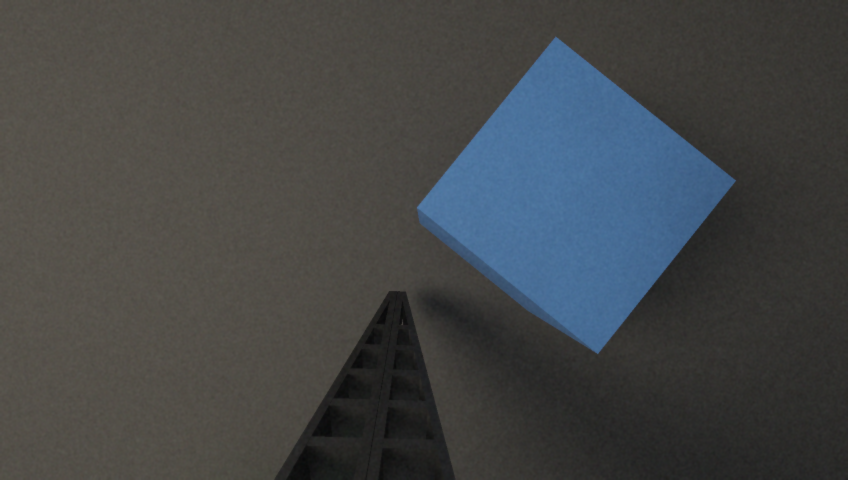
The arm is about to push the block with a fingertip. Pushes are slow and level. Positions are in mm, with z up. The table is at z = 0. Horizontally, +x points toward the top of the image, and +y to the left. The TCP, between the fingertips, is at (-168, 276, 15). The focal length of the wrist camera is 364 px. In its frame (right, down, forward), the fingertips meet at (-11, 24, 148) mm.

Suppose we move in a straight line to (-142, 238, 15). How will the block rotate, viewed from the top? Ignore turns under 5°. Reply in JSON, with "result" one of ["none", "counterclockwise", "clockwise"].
{"result": "none"}

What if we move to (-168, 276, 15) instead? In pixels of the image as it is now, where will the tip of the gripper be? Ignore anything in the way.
(397, 299)
